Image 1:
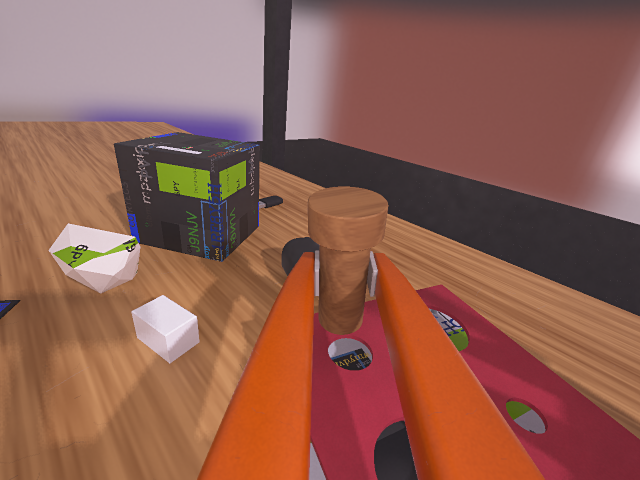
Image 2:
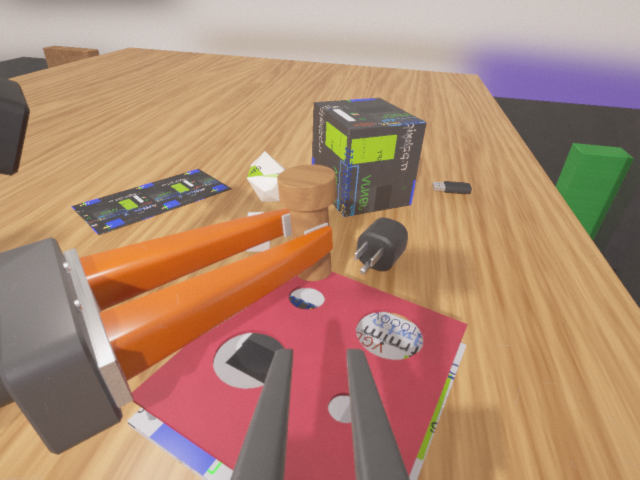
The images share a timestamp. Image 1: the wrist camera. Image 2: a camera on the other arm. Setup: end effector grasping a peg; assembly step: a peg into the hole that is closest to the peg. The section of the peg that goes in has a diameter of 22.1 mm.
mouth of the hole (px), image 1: (350, 351)
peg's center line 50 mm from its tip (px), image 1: (345, 230)
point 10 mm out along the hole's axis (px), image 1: (353, 336)
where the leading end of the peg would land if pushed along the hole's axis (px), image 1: (337, 336)
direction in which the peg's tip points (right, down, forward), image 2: [0.06, 0.85, 0.52]
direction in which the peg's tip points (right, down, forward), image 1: [-0.01, 0.87, 0.50]
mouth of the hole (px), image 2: (306, 297)
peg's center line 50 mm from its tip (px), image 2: (307, 197)

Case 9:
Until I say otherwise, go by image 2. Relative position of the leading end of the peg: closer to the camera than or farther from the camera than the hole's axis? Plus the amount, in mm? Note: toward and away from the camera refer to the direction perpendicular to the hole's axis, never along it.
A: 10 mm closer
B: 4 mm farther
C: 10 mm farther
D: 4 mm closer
C
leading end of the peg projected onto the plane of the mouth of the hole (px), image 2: (313, 286)
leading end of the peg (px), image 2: (313, 270)
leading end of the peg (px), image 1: (340, 317)

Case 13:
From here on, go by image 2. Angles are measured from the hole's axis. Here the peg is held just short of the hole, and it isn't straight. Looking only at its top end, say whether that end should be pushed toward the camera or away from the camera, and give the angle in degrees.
Toward the camera, 2.3°

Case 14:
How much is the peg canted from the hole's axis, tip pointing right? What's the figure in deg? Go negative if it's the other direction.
+5.7

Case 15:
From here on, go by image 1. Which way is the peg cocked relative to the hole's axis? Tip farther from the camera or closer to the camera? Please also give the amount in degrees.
farther, 4.3°

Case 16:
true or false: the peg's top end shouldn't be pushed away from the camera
false
